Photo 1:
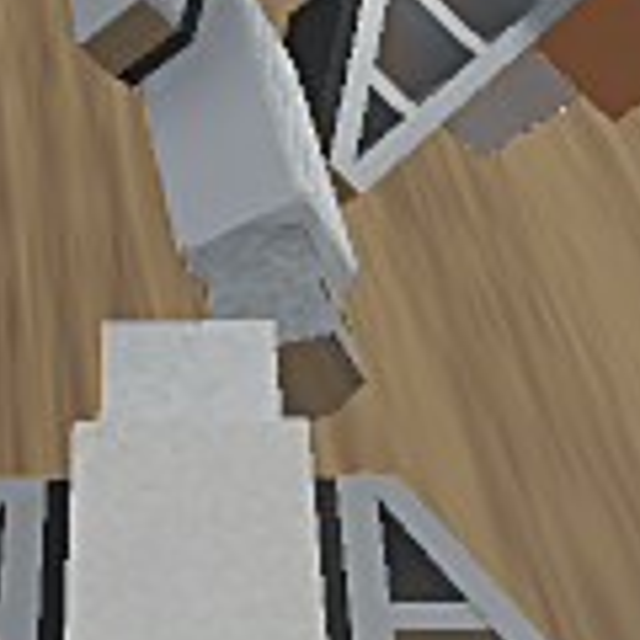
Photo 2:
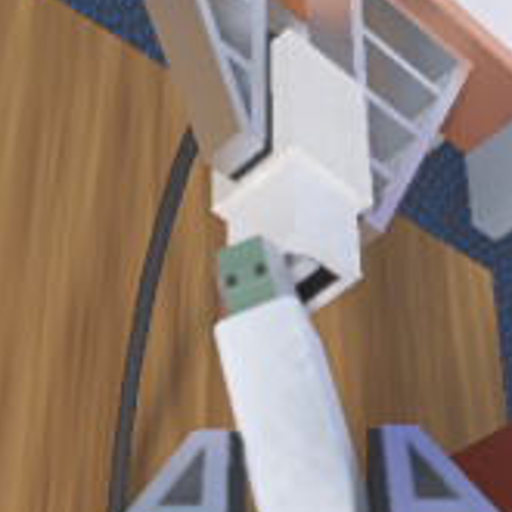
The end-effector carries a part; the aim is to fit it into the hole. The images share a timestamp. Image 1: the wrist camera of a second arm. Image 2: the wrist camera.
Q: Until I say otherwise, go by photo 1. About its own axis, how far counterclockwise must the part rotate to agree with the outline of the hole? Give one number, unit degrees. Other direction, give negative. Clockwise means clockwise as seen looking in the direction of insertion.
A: 27

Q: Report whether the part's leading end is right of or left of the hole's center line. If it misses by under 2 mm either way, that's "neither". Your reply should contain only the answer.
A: Right

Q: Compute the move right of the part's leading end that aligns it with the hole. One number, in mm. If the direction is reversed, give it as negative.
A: -7.5

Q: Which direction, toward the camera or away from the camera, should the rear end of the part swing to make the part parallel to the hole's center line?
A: Away

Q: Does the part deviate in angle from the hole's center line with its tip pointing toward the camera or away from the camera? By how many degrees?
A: Away, 8°
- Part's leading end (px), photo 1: (301, 381)
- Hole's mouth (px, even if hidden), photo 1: (188, 396)
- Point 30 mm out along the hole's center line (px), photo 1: (183, 169)
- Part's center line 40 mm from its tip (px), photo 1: (209, 43)
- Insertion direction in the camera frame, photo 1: [0.01, 0.58, -0.81]
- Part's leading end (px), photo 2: (247, 261)
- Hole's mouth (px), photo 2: (294, 280)
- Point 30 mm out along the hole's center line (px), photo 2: (300, 476)
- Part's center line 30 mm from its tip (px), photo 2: (300, 457)
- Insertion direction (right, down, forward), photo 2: [-0.02, -0.74, 0.67]
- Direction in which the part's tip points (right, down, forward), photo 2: [-0.20, -0.73, 0.65]
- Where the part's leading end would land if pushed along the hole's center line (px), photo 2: (247, 250)
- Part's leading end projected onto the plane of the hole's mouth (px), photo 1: (302, 398)

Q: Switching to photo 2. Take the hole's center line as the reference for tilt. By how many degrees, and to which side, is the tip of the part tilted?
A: 10° to the left

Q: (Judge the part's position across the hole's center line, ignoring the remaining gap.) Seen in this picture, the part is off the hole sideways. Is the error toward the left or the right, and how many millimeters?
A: Toward the left, 5.5 mm
